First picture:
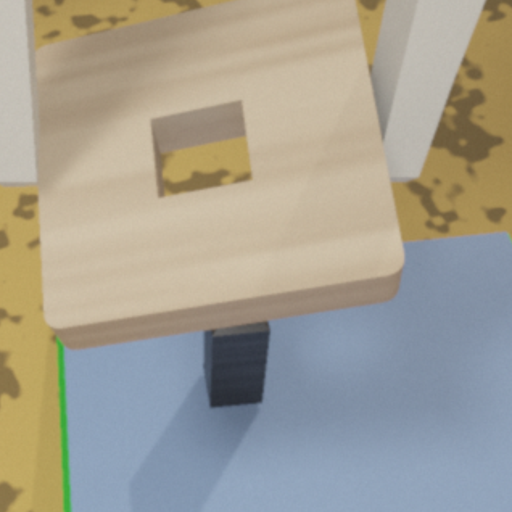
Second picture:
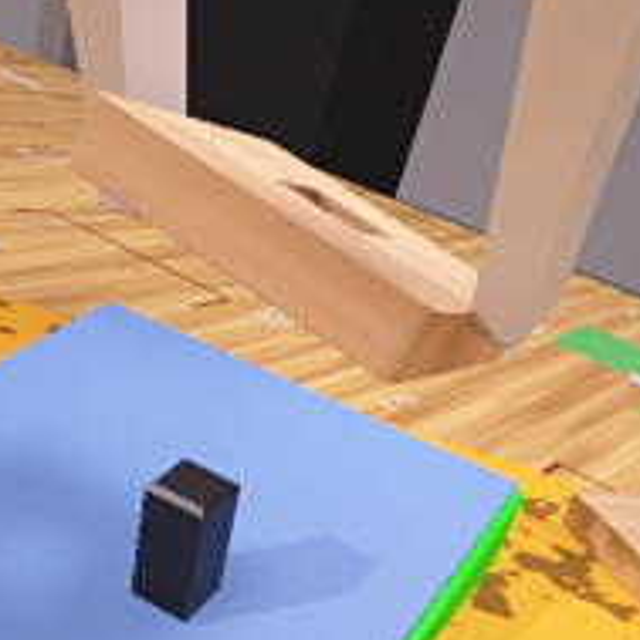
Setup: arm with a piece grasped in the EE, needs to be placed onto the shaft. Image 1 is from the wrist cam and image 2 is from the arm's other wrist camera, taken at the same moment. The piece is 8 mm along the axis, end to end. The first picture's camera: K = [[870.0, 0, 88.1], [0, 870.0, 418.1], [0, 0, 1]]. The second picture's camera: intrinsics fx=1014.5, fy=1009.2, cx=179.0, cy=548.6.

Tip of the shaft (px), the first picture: x=237, y=308
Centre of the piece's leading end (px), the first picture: x=207, y=182
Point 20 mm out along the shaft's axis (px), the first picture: x=243, y=212
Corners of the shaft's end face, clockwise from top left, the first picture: x=210, y=294, x=256, y=290, x=264, y=323, x=217, y=328
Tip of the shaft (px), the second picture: x=194, y=482
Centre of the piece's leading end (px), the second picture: x=301, y=271
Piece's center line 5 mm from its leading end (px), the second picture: x=324, y=231
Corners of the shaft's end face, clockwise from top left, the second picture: x=154, y=482, x=186, y=457, x=233, y=481, x=202, y=508
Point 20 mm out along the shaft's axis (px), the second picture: x=217, y=349
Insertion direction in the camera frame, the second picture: [-0.13, 0.75, 0.65]
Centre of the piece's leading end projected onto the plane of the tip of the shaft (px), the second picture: x=254, y=483
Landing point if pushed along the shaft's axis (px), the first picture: x=204, y=337
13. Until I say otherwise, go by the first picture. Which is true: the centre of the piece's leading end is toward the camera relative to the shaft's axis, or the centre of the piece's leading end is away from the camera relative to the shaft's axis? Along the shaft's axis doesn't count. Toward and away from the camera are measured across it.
Toward
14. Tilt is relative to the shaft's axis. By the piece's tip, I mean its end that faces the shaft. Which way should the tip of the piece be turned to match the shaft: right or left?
Left
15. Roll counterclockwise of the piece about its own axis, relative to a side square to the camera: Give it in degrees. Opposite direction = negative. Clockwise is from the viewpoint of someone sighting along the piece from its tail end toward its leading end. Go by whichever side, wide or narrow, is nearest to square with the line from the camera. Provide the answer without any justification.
-5
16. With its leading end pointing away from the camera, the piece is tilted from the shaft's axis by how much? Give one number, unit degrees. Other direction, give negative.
+20
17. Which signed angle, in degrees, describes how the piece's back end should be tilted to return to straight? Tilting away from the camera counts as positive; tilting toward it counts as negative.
+20°
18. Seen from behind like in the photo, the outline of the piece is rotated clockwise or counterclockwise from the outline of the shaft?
clockwise
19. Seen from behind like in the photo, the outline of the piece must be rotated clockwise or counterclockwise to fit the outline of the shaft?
counterclockwise
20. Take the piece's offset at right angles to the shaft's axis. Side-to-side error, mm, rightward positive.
-5.1 mm
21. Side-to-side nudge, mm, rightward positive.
5.1 mm
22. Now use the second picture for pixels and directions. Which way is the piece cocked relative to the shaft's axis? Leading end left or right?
Left
